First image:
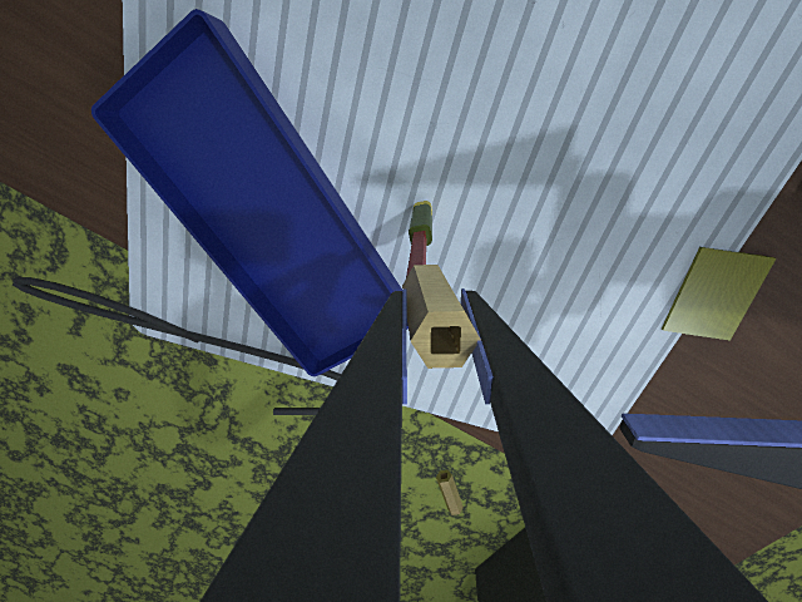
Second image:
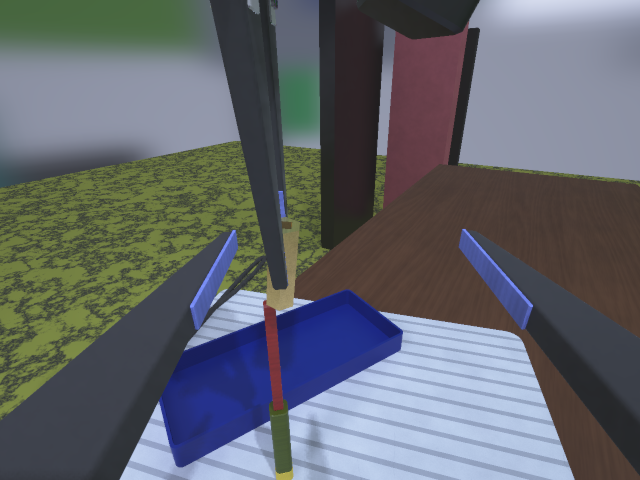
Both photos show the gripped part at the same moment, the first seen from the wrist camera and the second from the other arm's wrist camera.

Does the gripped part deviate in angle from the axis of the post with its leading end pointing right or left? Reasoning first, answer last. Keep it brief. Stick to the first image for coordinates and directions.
Leading end at (425, 284)
30 mm back along its center line: (436, 316)
If it were straight, that would be at (423, 327)
The difference has a component of 12.0 px right
At about 3.81 px/mm, that's 12.0 / 3.81 = 3.1 mm
Its back end leans asin(3.1 / 30) = 6° that way, so its leading end points left
So: left

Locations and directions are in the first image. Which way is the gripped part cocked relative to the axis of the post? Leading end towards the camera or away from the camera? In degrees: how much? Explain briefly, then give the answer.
Leading end at (425, 284)
30 mm back along its center line: (436, 316)
If it were straight, that would be at (423, 327)
The difference has a component of 11.9 px towards the camera
At about 3.38 px/mm, that's 11.9 / 3.38 = 3.5 mm
Its back end leans asin(3.5 / 30) = 7° that way, so its leading end points away from the camera
So: away, 7°

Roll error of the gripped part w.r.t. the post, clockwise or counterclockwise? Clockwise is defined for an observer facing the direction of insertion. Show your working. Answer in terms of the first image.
Across its leading end, its midline runs from (403, 285) to (447, 284)
Matched to the post, that would run from (403, 288) to (447, 280)
So it's rolled about 10° clockwise
So: clockwise

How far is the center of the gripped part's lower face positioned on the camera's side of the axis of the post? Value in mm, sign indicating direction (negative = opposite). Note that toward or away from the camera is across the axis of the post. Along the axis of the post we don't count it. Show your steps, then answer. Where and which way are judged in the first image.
The first image: leading end at (425, 284), post at (413, 298)
The second image: leading end at (280, 300), post at (268, 301)
Let g be the gap along the axis, d the offset away from the first image's camera, and s the offset to the right in the first image
s ≈ 3.7 mm
In the first image it looks -5.1 mm out along the axis: 0.41 g + 0.91 d - 0.03 s = -5.1
In the second image it looks -0.2 mm out along the axis: 0.82 g + 0.13 d - 0.56 s = -0.2
Solving: g = 3.4 mm, d = -7.0 mm
So: 7.0

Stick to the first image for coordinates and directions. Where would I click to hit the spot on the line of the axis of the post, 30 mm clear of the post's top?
(409, 342)

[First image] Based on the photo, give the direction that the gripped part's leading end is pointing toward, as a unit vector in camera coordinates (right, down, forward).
[-0.04, -0.31, 0.95]

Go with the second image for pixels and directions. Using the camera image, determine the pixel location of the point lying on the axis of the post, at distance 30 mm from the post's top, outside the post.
(264, 252)

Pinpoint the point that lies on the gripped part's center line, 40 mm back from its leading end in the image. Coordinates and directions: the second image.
(283, 235)

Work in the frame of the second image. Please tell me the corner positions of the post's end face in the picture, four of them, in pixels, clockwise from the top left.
(263, 299), (273, 298), (274, 304), (264, 305)

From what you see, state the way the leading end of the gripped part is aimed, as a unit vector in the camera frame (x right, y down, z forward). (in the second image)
[-0.10, 0.85, 0.52]

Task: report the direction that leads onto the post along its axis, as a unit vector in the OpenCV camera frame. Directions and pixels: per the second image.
[0.01, 0.91, 0.42]

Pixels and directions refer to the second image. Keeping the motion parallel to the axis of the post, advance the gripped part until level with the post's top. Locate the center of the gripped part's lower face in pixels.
(280, 306)

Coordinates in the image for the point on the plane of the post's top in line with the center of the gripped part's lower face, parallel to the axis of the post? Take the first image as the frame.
(425, 280)
